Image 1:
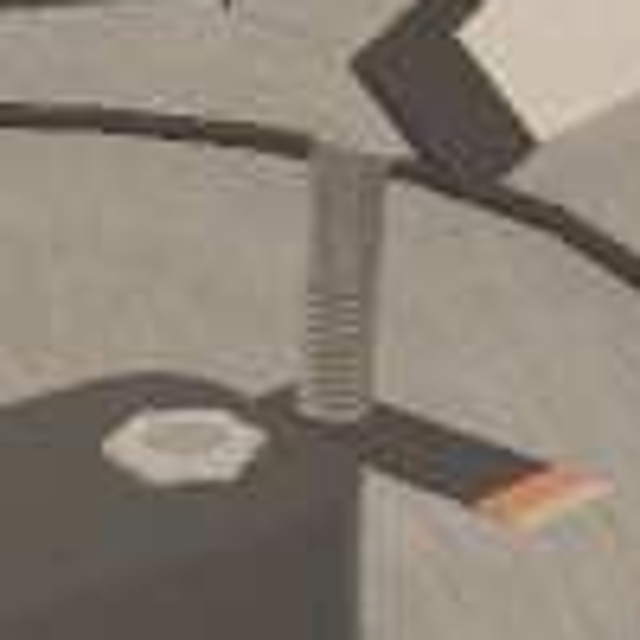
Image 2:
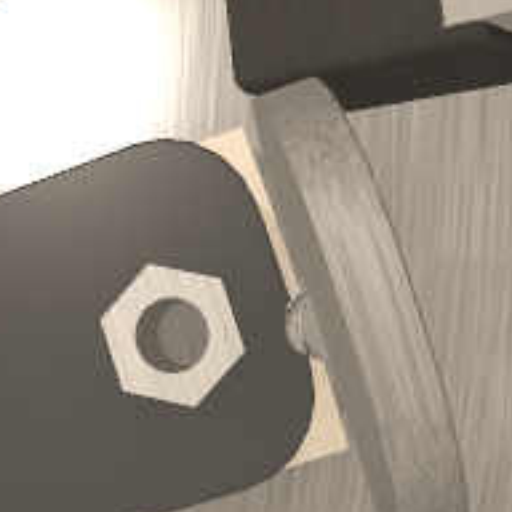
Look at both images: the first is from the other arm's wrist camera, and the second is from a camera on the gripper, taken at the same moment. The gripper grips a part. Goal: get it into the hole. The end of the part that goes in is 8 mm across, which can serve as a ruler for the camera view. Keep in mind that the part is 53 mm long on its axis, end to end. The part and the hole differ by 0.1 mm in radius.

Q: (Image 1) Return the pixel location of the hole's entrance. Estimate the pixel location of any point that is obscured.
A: [184, 438]
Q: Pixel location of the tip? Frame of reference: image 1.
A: [333, 407]
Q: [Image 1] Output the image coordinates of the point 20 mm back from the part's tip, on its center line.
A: [346, 219]
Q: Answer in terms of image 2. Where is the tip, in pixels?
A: [319, 321]
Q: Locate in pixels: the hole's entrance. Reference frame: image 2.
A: [171, 335]
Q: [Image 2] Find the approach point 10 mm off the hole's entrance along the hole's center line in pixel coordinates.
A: [160, 336]
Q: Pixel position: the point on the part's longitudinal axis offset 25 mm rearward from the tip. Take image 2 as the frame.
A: [342, 320]
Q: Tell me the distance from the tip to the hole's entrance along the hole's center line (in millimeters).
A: 0 mm
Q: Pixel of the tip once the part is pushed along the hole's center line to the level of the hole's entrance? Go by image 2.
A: [319, 321]
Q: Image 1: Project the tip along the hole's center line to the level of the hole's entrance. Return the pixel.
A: [333, 410]
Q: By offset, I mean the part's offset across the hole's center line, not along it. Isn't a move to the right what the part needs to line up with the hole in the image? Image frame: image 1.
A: No
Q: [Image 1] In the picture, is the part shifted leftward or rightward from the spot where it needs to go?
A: It's shifted rightward.
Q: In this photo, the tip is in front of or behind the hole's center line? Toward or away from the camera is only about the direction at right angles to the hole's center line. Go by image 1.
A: behind
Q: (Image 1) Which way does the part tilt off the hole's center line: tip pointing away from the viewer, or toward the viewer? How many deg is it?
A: toward, 1.3°
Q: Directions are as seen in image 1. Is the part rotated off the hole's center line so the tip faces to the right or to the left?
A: left
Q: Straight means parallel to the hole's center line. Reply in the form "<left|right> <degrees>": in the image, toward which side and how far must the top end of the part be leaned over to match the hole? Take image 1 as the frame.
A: left 3.5
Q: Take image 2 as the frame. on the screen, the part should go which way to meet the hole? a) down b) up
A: a
